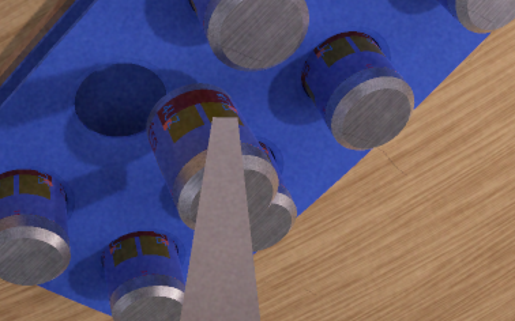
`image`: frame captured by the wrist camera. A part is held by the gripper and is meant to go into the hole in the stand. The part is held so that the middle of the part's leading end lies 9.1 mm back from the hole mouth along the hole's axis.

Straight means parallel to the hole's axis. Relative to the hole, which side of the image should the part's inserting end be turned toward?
Right
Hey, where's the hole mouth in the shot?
(121, 104)
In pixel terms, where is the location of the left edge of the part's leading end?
(153, 128)
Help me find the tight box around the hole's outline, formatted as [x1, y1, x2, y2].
[74, 64, 167, 140]
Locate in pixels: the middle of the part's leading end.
(189, 117)
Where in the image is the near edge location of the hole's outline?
(110, 66)
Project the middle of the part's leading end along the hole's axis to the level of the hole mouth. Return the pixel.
(182, 95)
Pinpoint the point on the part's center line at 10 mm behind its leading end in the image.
(202, 142)
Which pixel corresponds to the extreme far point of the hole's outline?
(131, 139)
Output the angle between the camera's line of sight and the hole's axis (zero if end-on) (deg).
36
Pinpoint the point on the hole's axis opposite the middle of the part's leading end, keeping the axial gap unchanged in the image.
(126, 127)
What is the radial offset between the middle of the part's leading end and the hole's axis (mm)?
15
